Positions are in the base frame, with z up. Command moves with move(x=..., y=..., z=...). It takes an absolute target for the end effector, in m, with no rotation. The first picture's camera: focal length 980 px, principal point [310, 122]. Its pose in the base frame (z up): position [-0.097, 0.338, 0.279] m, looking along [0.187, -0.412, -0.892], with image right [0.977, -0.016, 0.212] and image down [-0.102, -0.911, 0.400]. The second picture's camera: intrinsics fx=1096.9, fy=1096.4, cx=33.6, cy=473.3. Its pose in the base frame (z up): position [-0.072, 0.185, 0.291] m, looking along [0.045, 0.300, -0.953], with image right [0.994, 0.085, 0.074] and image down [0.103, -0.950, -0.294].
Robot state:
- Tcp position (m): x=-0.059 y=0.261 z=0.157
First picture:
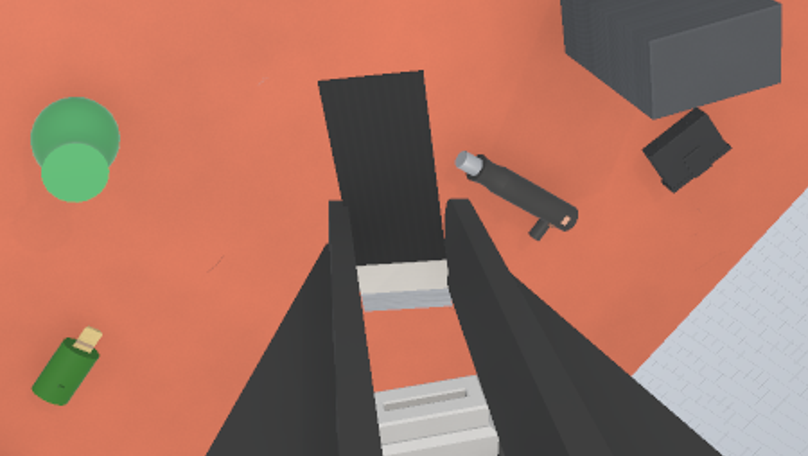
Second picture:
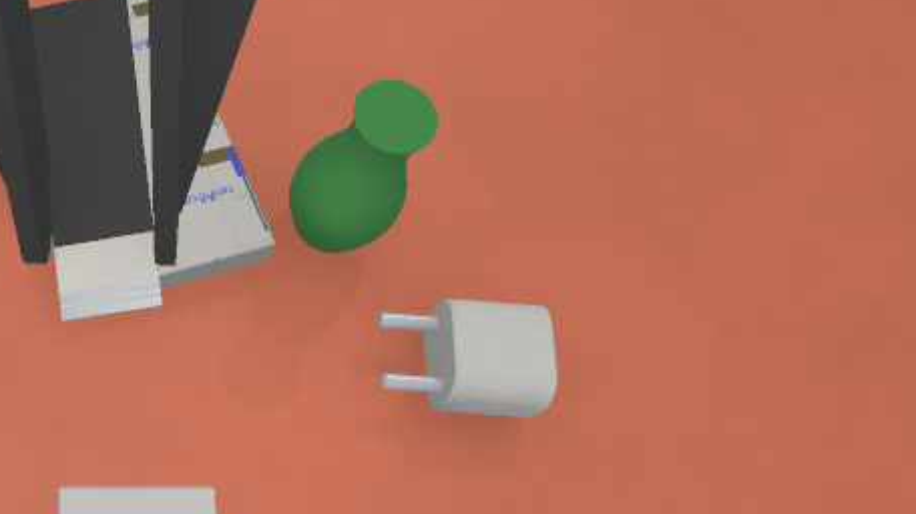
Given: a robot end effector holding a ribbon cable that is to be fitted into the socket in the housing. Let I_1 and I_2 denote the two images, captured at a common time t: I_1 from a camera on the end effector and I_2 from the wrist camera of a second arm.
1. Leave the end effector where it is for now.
move(x=-0.059, y=0.261, z=0.157)
